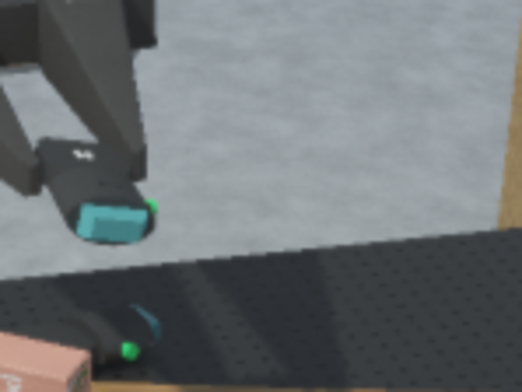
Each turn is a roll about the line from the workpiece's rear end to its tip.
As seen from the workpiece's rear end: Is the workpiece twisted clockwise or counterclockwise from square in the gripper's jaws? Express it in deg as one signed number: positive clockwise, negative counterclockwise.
-14
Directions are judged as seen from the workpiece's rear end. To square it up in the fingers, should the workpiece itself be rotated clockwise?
Yes
